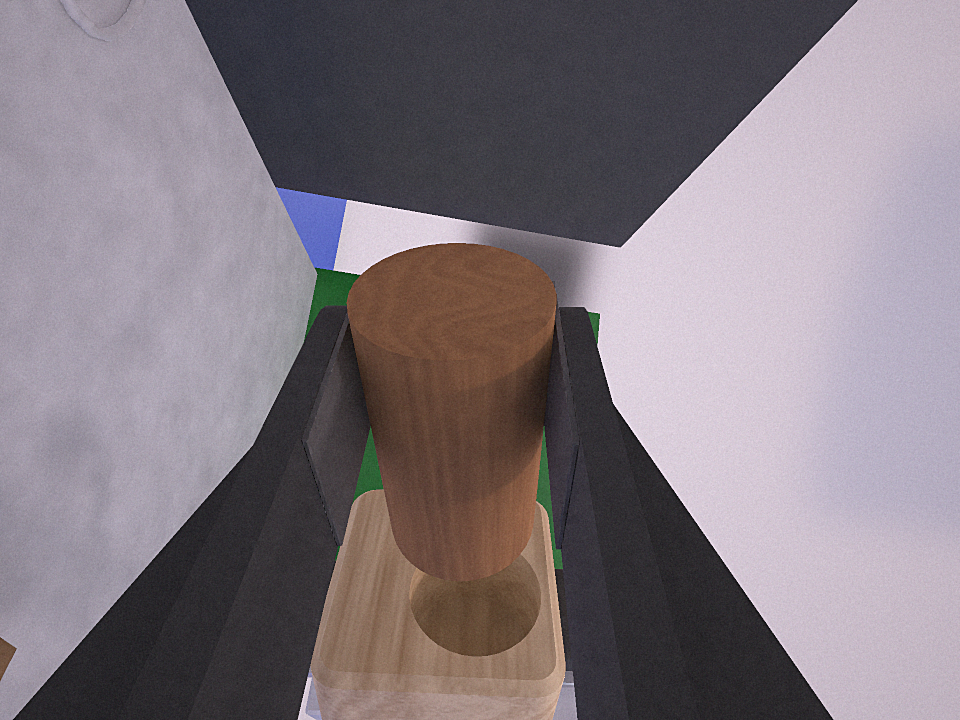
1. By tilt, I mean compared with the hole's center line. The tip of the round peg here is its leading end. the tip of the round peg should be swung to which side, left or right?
left
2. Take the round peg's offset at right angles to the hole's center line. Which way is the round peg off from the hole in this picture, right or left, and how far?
Left, 3.8 mm
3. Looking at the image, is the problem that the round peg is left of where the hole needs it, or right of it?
It's left of it.
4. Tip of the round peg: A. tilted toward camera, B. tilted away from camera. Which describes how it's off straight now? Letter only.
B
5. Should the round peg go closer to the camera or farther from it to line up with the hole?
Closer
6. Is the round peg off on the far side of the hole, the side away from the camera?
Yes
